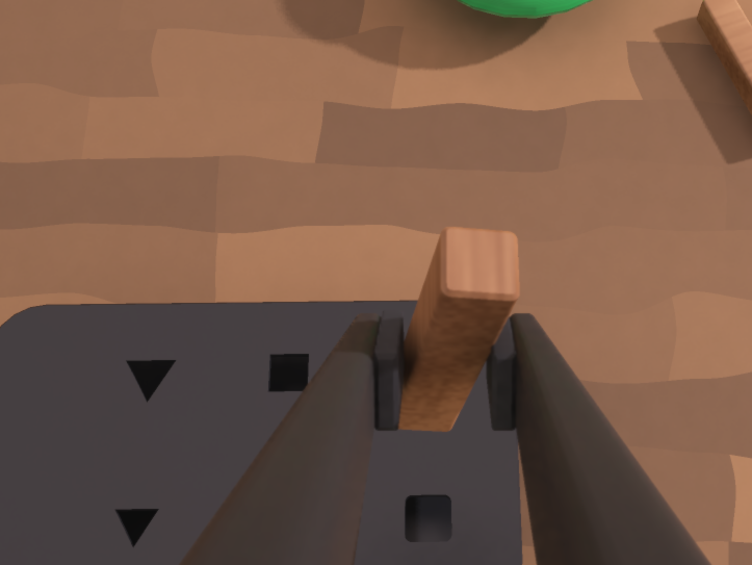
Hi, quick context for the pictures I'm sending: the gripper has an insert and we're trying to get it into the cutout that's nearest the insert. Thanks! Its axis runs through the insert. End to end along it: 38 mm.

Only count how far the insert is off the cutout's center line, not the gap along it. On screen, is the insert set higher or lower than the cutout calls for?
higher
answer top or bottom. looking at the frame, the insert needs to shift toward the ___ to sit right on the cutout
bottom
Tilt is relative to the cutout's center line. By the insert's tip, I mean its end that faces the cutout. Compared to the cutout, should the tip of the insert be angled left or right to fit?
Right.
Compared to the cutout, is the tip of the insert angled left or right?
Left.
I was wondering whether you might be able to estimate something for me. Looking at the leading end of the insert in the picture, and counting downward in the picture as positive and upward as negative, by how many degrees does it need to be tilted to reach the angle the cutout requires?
-4°
